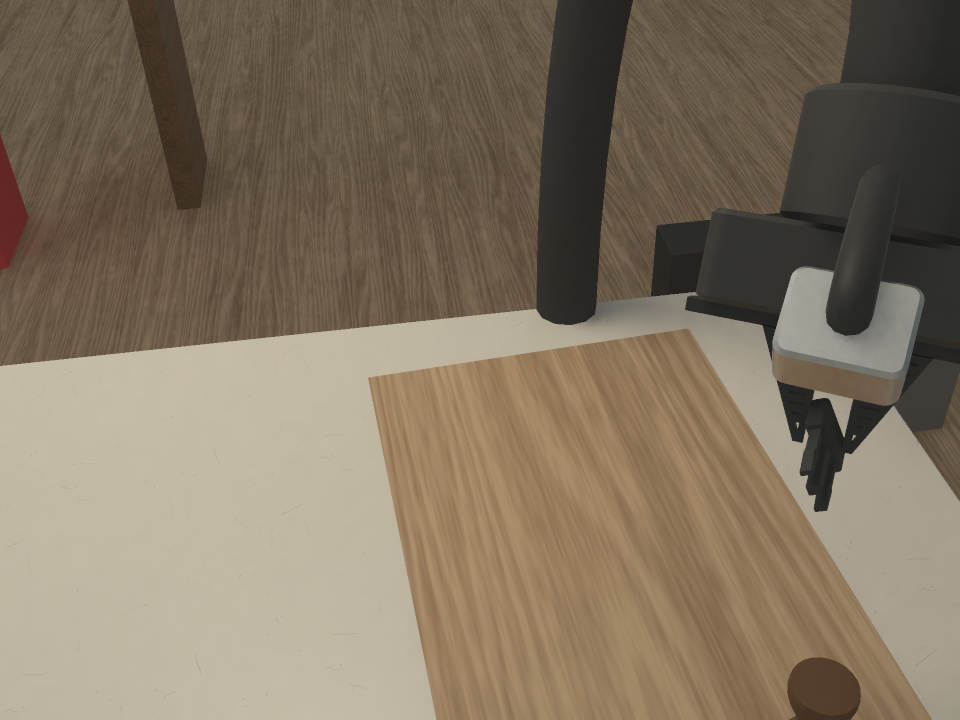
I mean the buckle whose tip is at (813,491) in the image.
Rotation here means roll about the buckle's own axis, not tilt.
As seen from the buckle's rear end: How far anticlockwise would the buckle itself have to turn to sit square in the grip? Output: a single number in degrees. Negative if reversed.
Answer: 26.9
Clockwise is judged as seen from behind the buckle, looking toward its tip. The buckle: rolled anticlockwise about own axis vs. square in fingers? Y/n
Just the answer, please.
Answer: no
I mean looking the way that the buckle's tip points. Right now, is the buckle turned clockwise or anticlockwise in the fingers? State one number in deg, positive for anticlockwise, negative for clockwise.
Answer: -26.9
